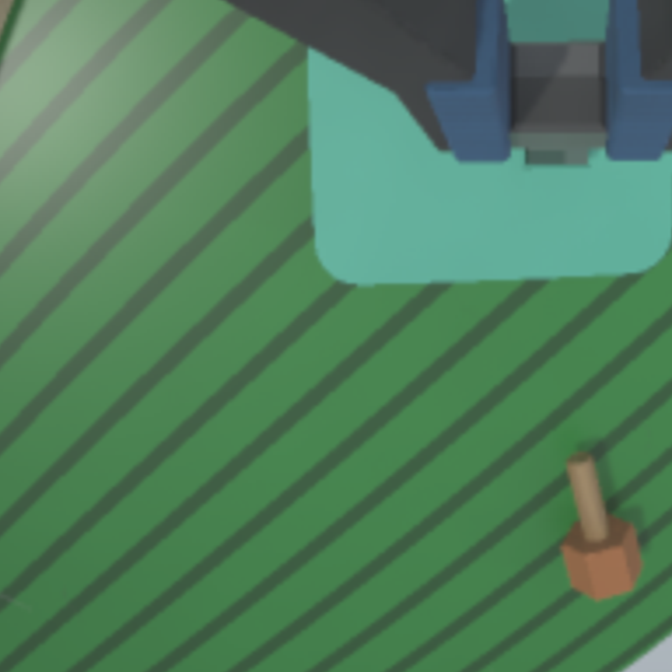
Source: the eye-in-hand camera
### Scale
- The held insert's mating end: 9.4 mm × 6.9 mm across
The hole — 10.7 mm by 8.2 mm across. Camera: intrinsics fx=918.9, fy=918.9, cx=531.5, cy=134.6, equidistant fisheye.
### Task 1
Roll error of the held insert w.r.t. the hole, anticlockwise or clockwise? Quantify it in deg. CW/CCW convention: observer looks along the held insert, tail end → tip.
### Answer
clockwise, 2°
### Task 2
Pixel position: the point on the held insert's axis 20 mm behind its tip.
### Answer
(558, 107)
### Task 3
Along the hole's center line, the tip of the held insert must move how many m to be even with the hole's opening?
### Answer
Can't tell exactly from nearly end-on: probably 0.000 to 0.013 m. A side view would settle it.
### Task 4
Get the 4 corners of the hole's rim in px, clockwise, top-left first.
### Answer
(525, 117), (588, 116), (588, 164), (525, 165)
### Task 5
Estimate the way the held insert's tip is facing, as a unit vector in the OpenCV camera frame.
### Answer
[0.03, 0.28, 0.96]
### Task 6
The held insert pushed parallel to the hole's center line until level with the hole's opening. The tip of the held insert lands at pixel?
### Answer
(555, 142)
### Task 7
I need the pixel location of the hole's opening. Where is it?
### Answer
(557, 140)
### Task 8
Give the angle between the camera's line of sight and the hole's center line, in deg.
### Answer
14°
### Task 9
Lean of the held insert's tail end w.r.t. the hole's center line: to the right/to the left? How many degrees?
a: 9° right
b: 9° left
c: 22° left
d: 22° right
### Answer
b
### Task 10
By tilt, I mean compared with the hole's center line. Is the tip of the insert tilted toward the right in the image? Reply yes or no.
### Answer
yes
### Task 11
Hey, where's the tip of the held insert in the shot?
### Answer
(558, 144)
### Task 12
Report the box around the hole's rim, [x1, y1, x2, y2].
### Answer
[525, 116, 588, 165]
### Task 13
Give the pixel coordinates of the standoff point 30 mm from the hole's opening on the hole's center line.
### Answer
(595, 176)
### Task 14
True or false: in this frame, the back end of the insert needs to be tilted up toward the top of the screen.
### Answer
False
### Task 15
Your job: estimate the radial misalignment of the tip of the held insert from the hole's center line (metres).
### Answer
0.000 m
